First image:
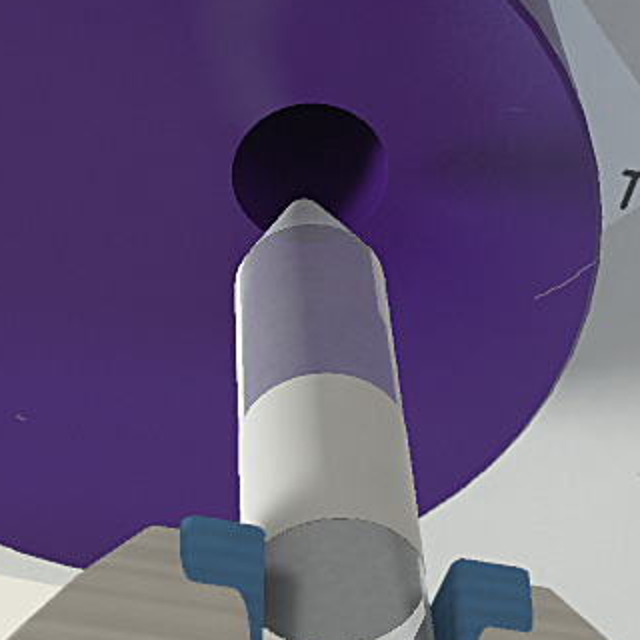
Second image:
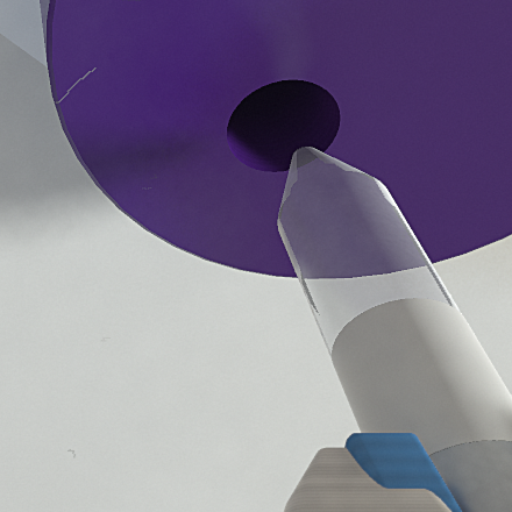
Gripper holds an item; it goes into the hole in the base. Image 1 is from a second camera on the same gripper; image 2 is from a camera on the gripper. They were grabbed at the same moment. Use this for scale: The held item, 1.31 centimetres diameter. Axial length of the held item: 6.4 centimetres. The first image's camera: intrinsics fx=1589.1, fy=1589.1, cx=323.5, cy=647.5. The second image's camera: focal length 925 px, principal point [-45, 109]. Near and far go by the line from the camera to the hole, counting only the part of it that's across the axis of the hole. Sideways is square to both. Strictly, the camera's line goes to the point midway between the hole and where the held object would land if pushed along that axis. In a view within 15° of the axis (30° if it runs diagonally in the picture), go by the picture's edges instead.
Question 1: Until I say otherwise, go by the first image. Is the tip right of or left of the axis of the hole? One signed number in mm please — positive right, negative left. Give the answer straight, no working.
-0.9
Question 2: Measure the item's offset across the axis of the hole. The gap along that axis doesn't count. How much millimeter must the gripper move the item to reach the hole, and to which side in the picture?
0.9 mm to the right
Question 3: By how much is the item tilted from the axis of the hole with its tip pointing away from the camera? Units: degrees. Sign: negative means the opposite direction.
0
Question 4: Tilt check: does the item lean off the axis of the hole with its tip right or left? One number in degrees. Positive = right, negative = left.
0
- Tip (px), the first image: [303, 214]
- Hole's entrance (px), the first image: [310, 175]
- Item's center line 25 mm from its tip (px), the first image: [317, 384]
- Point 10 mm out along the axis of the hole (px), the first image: [315, 234]
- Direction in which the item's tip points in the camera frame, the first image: [-0.05, -0.74, 0.68]
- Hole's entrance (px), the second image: [283, 127]
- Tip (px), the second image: [305, 157]
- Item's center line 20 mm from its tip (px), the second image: [358, 263]
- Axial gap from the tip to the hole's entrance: 6.9 mm
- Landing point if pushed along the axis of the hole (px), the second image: [290, 127]
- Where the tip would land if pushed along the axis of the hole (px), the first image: [300, 174]
